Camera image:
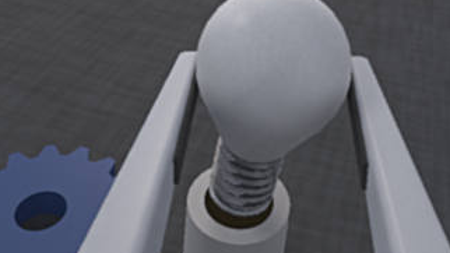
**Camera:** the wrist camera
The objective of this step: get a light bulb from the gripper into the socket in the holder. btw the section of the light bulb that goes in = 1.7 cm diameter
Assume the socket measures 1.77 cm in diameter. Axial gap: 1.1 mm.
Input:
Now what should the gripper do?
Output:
Tilt the light bulb's tail end 7° left, pivoting on its lower end. Shift the light bulb 2 mm closer to the camera. Then slide it straight in.
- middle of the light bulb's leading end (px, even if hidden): (240, 191)
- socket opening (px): (238, 200)
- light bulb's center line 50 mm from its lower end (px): (285, 20)
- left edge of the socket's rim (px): (204, 196)
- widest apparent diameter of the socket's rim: 70 px
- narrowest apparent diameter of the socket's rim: 55 px
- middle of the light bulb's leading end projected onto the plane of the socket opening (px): (239, 194)
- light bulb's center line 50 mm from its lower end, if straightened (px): (258, 16)
